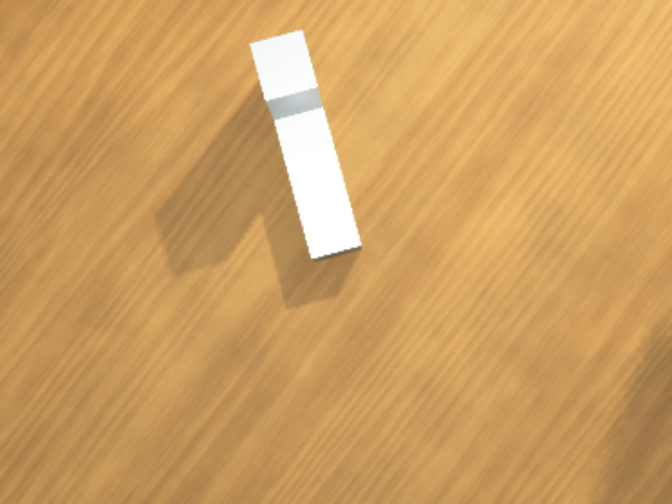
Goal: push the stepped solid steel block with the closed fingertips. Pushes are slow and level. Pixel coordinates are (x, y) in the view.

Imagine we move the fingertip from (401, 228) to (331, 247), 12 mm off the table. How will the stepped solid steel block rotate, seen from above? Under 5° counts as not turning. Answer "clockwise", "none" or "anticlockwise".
clockwise
